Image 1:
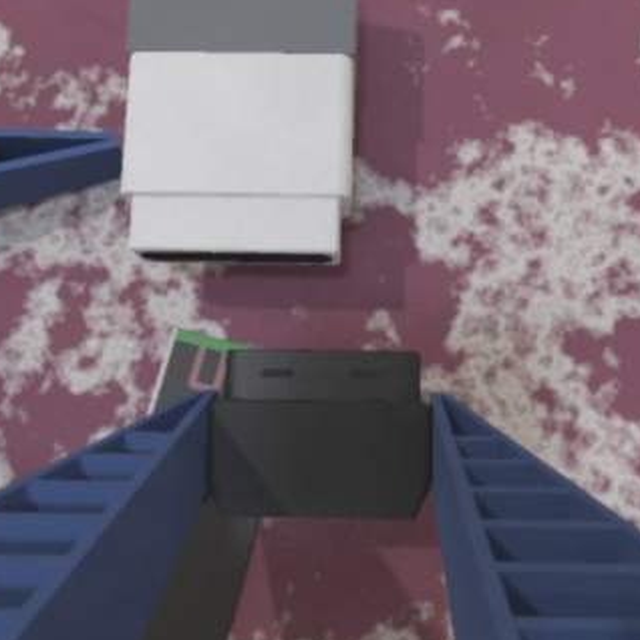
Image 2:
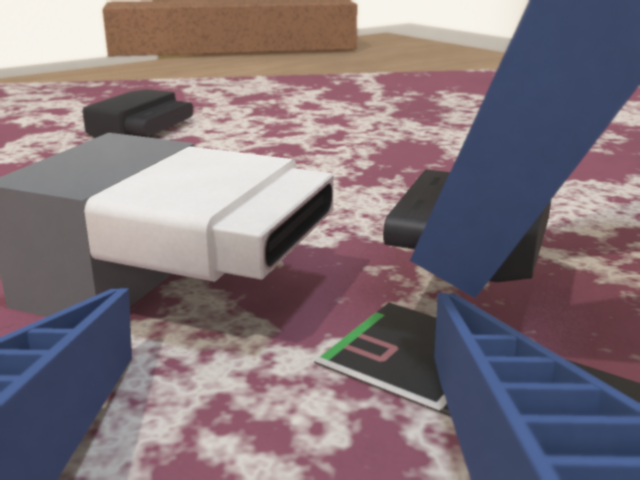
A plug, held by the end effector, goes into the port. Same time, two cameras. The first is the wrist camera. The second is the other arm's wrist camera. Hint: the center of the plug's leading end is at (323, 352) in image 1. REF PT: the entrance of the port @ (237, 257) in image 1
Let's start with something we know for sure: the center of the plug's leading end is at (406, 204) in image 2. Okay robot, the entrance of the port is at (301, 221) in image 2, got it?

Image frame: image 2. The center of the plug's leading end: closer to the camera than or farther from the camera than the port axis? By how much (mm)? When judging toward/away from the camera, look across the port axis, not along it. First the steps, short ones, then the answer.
Image 2: leading end at (406, 204), port at (301, 221)
Image 1: leading end at (323, 352), port at (237, 257)
Let g be the gap along the axis, d the offset away from image 2's camera, and s the offset downward in image 2
s ≈ -6.8 mm
In image 2 it looks 21.8 mm out along the axis: 0.93 g + 0.36 d + 0.01 s = 21.8
In image 1 it looks 16.1 mm across the axis (right is positive): 0.98 d - 0.22 s = 16.1
Solving: g = 17.7 mm, d = 14.9 mm
Answer: 14.9 mm farther
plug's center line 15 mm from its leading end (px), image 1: (321, 436)
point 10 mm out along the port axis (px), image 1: (234, 310)
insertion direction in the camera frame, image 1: [0.01, -0.99, 0.17]
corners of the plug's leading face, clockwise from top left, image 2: (426, 166), (425, 192), (382, 249), (383, 218)
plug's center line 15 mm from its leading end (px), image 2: (475, 213)
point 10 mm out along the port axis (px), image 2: (347, 228)
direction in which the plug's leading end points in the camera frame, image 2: [-0.93, -0.15, 0.33]
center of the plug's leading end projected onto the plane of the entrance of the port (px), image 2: (330, 193)
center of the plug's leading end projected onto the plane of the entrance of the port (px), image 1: (325, 257)

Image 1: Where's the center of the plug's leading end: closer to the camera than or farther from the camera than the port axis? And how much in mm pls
2.5 mm closer

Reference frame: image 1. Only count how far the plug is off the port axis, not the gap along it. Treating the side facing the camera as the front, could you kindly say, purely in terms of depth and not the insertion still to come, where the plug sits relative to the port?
In front of it

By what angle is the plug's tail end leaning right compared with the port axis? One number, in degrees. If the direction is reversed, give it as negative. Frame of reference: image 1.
0
